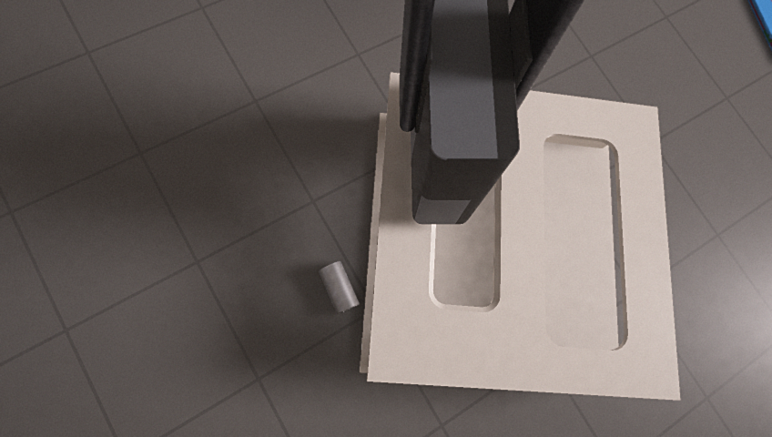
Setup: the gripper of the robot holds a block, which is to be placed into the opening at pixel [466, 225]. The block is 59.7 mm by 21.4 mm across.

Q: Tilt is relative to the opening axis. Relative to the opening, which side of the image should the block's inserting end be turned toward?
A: Left
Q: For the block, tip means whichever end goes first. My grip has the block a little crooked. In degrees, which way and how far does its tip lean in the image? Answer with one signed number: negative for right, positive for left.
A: -7°
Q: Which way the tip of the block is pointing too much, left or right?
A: It points too much to the right.
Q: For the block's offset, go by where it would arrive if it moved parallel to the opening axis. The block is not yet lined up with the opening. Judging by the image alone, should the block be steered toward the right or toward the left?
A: Toward the right
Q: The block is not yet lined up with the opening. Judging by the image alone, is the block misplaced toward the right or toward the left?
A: Toward the left
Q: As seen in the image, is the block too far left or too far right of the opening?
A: Too far left
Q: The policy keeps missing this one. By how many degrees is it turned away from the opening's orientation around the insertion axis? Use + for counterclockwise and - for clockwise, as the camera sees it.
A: 4°
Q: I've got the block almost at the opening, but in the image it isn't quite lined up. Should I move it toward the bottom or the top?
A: bottom
